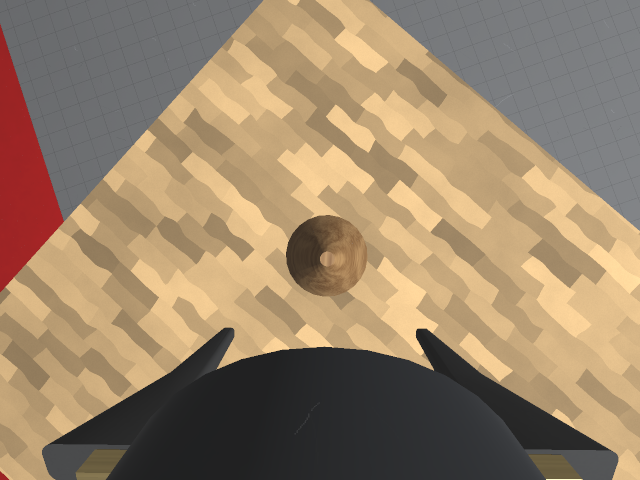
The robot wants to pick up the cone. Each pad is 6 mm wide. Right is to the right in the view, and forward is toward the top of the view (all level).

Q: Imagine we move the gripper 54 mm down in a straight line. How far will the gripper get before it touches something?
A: All the way
